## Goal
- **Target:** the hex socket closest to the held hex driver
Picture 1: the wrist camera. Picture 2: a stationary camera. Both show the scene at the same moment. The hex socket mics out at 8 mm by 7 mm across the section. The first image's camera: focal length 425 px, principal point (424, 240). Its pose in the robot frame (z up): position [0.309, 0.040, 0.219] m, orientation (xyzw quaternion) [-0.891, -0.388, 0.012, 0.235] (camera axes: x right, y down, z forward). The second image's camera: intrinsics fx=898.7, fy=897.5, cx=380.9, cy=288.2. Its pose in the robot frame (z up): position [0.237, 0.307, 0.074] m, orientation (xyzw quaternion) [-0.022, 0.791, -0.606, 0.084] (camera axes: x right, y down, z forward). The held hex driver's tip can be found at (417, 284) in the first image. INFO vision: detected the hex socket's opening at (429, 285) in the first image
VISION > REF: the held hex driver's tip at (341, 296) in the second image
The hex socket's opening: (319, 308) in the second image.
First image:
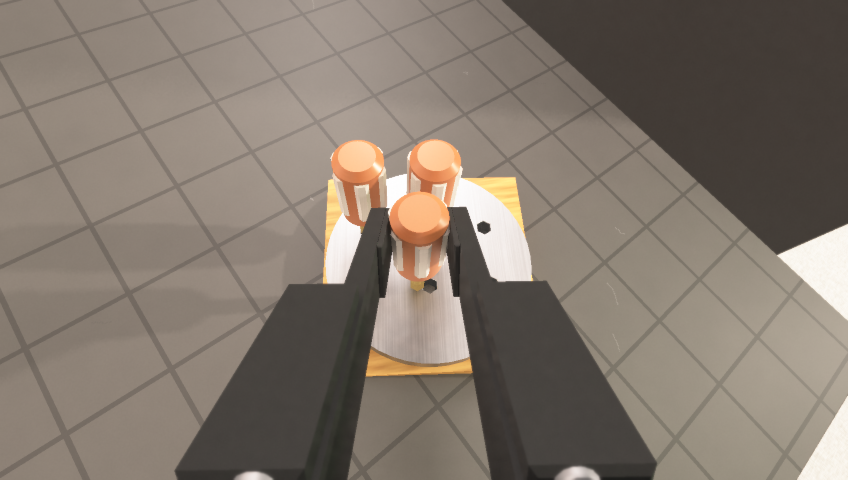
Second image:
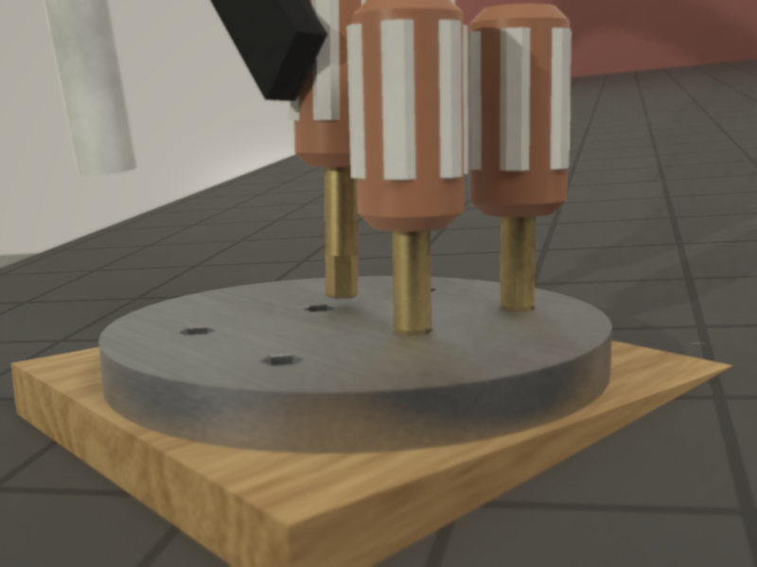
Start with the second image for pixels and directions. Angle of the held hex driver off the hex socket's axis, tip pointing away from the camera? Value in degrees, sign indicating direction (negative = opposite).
-1
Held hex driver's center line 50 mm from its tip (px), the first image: (418, 241)
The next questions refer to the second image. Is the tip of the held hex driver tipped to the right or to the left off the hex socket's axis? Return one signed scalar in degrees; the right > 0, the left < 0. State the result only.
-1
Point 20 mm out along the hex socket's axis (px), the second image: (316, 220)
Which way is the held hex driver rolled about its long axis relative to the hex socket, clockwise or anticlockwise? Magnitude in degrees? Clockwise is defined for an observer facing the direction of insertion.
Clockwise, 2°
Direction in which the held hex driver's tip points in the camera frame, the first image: [-0.03, 0.43, 0.90]
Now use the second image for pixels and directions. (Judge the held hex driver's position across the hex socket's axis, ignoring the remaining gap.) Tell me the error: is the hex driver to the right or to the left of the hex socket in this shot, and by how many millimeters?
To the right, 5 millimeters
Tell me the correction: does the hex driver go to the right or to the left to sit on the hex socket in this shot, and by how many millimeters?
To the left, 5 millimeters
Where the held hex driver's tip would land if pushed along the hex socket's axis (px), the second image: (342, 304)
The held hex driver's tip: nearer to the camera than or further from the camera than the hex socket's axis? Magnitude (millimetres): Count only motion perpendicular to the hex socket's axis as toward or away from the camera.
Further, 4 mm
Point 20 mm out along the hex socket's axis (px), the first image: (432, 270)
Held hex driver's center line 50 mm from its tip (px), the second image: (340, 75)
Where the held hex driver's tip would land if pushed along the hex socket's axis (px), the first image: (417, 285)
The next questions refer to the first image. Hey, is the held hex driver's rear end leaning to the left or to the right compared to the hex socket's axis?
Left
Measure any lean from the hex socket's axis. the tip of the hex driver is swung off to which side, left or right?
right
